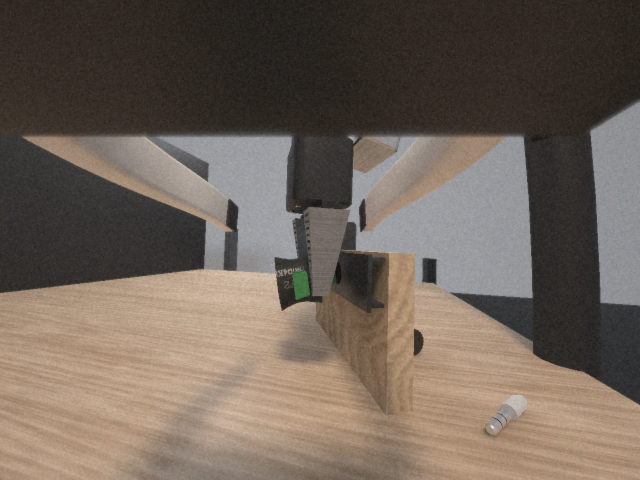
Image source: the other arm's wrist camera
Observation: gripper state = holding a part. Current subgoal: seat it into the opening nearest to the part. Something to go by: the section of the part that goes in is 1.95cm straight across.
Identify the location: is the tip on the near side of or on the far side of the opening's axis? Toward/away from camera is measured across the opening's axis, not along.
Near side
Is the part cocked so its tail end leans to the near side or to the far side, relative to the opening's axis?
Far side
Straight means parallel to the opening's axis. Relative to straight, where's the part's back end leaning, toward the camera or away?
It's leaning away from the camera.
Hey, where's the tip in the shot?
(333, 274)
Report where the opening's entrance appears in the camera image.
(337, 272)
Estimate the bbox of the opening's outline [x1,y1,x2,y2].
[333, 261, 341, 284]
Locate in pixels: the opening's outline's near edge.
(341, 272)
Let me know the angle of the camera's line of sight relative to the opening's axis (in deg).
71
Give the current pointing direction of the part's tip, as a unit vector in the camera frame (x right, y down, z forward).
[0.98, -0.14, 0.14]
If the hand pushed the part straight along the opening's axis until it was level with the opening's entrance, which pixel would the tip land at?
(340, 274)
